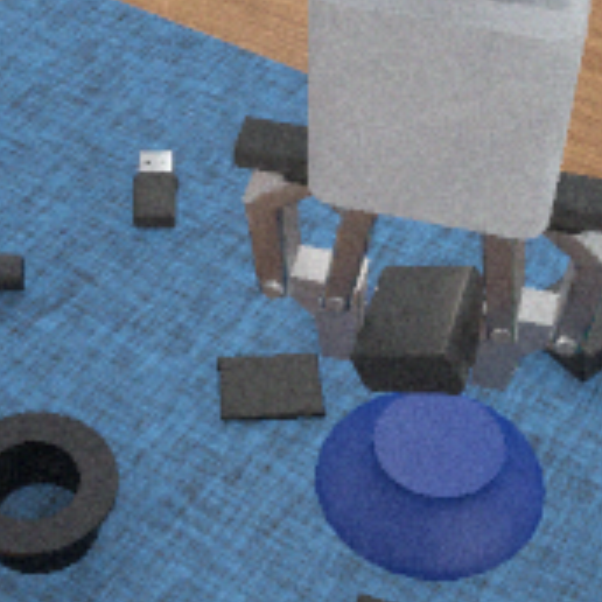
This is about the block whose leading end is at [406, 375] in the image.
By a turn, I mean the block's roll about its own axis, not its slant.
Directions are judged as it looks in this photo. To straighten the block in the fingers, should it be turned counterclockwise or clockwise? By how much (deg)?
21 deg clockwise
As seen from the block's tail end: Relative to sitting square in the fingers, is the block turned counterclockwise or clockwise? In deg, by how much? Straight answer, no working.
21 deg clockwise
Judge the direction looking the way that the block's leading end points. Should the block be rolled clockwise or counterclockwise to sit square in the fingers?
counterclockwise
